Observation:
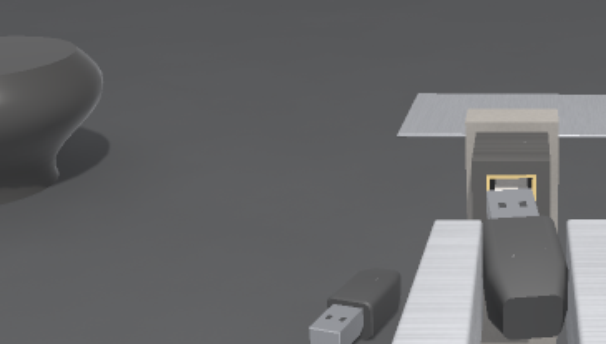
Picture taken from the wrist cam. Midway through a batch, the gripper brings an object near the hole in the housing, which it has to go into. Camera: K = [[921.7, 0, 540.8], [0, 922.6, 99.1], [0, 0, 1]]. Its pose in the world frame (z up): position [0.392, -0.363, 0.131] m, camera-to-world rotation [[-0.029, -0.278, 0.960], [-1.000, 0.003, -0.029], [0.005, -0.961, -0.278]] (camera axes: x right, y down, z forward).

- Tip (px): (509, 206)
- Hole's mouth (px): (511, 196)
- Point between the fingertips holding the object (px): (524, 269)
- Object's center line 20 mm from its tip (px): (522, 269)
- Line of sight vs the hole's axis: 22°
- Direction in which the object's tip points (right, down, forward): [-0.14, -0.39, 0.91]
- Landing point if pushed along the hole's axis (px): (510, 176)

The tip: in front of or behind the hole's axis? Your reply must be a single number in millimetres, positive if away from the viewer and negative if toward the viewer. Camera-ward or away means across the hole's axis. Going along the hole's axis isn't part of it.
-4

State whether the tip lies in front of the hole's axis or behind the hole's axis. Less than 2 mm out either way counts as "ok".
In front

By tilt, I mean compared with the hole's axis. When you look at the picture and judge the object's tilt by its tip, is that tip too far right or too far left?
The tip is too far left.

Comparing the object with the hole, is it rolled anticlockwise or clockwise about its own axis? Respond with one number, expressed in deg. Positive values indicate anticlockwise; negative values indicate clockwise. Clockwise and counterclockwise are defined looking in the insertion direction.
0

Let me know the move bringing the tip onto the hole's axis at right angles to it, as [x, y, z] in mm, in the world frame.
[0.0, -0.2, -4.1]

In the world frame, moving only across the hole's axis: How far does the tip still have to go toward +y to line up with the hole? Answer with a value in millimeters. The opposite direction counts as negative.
0

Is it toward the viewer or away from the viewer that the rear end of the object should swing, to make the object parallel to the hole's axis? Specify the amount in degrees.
7° toward

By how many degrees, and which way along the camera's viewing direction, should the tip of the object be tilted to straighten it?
7° away from the camera
